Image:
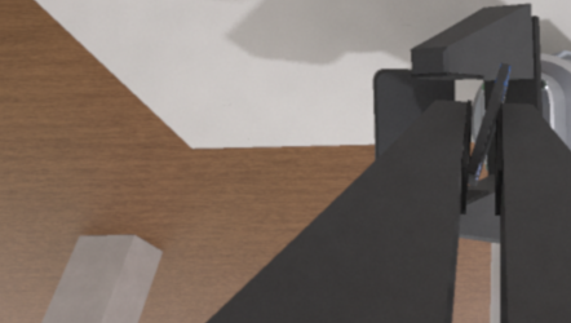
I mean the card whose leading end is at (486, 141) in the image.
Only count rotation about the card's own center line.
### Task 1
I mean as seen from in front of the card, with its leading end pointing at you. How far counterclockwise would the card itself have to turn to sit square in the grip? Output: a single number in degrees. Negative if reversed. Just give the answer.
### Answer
-16
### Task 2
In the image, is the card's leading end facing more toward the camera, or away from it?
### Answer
away
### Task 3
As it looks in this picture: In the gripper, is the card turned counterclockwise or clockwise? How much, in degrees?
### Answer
clockwise, 16°
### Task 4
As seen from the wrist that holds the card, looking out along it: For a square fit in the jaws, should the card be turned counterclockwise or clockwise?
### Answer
counterclockwise
